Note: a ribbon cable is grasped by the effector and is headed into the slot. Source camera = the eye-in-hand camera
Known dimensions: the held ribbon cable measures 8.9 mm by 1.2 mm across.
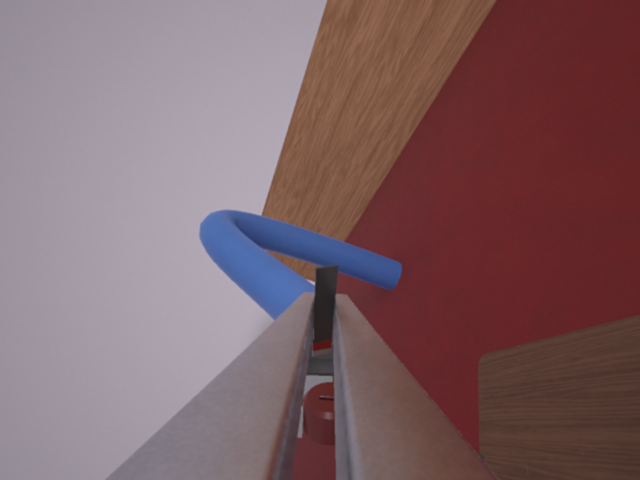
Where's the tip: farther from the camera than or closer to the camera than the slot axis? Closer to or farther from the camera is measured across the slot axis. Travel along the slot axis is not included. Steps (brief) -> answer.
Tip at (321, 353), slot at (329, 398)
Gap along the axis ≈ 25.1 mm
Pushed straight in, it lands at (320, 400)
Its miss has a component of 2.0 px closer to the camera
Scale that way ≈ 1.29 px/mm
Offset = 2.0 / 1.29 = 1.6 mm
Final answer: Closer
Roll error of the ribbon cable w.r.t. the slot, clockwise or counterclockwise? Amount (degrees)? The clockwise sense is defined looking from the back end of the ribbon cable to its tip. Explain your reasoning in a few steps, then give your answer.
Across its tip, its midline runs from (312, 355) to (330, 351)
Matched to the slot, that would run from (312, 352) to (330, 355)
So it's rolled about 22° counterclockwise
Final answer: Counterclockwise, 22°
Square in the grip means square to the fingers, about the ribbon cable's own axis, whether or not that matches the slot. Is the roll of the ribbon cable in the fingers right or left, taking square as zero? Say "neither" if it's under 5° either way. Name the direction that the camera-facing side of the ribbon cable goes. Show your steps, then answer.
Across its tip, its midline runs from (312, 355) to (330, 351)
Square in the fingers, that would run from (312, 353) to (330, 354)
So it's rolled about 17° right
Final answer: Right
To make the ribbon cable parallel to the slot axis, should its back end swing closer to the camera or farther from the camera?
Farther
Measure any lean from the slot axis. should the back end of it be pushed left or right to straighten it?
left
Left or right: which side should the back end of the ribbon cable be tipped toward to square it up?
Left
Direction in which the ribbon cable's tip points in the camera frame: [-0.04, 0.79, 0.61]
